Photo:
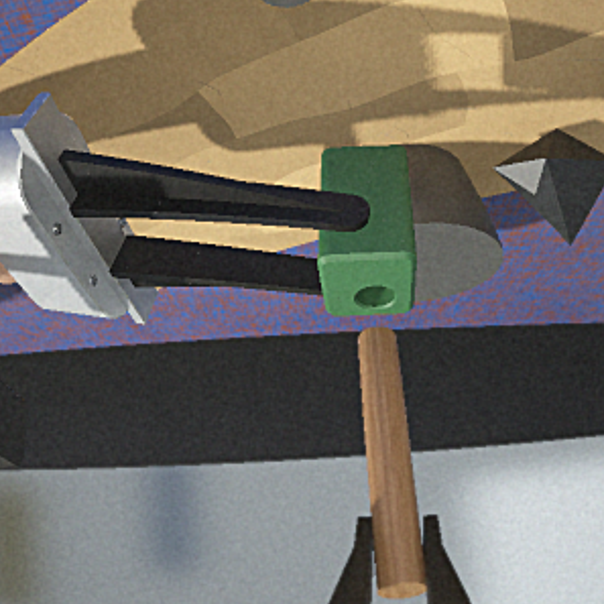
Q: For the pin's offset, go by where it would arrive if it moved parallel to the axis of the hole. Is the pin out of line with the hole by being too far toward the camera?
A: Yes
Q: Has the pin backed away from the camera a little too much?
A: No
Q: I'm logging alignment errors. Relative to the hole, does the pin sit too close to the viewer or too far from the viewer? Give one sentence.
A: It sits too close to the viewer.
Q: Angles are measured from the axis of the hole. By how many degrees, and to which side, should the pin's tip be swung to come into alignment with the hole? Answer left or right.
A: 2 degrees, right
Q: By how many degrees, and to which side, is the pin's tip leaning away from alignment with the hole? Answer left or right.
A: 2 degrees, left
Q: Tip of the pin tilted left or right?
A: Left
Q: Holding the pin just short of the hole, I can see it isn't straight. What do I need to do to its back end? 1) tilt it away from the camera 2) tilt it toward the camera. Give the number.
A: 1
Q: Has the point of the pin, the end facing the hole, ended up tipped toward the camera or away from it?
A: Away from it
